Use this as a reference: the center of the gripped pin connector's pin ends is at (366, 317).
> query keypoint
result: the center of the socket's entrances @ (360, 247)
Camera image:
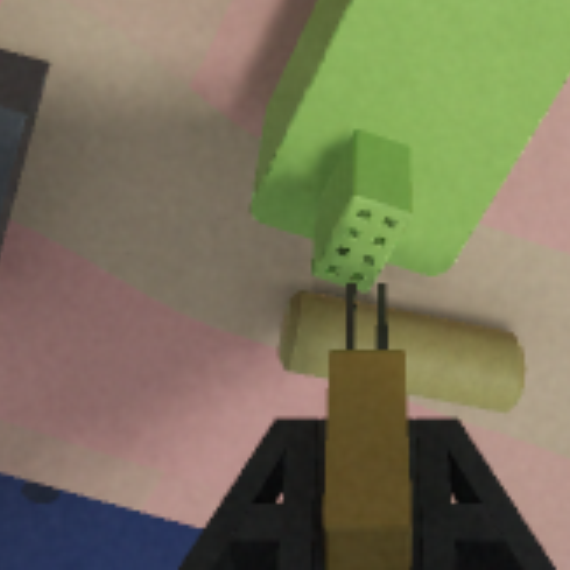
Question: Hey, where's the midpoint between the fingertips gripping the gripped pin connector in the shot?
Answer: (366, 434)
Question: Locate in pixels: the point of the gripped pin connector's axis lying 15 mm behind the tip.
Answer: (366, 453)
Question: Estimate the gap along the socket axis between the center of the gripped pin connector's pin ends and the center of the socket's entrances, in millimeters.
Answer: 11 mm
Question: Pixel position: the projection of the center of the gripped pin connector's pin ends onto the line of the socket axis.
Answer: (358, 324)
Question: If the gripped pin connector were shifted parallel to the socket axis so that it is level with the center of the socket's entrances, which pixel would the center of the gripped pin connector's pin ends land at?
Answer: (368, 240)
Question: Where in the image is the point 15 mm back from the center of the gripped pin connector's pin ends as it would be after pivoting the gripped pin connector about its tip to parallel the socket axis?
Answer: (362, 452)
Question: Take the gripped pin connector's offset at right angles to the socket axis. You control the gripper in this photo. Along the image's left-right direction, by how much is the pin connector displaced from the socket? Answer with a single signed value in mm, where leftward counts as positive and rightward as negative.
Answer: -1 mm
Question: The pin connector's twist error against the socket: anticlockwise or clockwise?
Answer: The twist error is anticlockwise.
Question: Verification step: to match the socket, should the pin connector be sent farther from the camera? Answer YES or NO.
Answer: YES
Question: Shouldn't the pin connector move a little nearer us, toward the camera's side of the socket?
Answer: No
